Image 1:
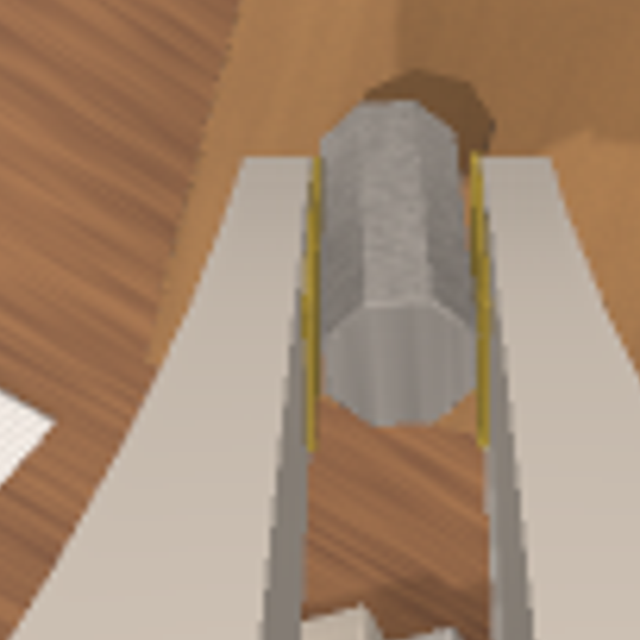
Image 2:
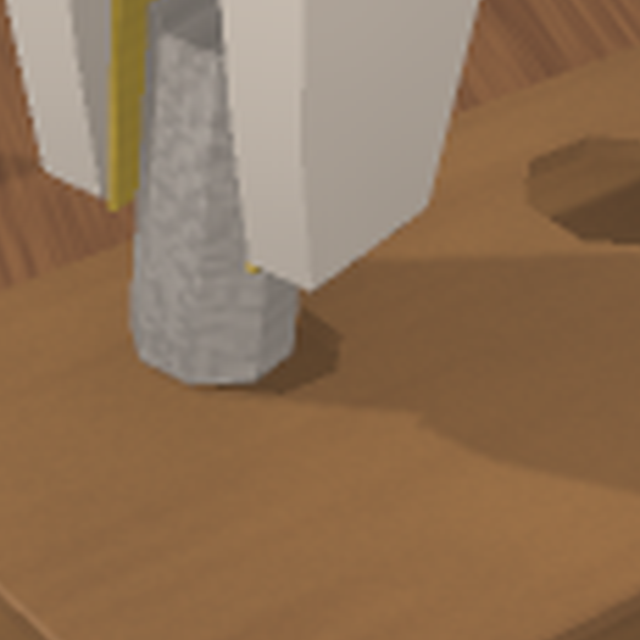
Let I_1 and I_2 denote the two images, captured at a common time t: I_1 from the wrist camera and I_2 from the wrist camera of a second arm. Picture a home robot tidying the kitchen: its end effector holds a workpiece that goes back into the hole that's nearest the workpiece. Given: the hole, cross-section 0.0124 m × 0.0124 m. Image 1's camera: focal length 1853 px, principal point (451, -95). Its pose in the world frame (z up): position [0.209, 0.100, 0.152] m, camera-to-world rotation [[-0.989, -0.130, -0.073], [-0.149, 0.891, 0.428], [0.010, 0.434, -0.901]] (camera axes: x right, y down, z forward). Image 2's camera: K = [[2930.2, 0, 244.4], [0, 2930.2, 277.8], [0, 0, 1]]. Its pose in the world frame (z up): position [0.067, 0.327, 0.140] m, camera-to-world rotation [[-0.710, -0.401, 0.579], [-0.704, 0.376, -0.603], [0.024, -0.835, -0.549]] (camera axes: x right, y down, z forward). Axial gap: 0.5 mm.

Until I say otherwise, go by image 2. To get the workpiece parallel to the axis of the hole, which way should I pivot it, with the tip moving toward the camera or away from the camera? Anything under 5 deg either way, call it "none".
none
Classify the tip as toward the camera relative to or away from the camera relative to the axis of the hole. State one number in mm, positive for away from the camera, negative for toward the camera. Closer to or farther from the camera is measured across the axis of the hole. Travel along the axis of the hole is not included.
-0.1
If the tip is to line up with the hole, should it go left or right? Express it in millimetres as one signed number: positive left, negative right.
-3.9
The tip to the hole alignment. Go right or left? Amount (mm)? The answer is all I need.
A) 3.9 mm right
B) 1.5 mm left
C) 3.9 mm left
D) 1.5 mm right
A
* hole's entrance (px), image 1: (423, 131)
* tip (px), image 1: (389, 157)
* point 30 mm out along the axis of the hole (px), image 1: (421, 346)
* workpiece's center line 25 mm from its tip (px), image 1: (399, 331)
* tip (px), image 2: (210, 340)
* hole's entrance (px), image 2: (260, 345)
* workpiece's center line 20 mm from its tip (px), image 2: (227, 122)
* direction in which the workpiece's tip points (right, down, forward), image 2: [-0.07, 0.82, 0.57]
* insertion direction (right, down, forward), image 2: [-0.02, 0.84, 0.55]
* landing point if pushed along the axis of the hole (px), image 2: (210, 345)
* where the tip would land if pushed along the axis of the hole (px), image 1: (389, 154)
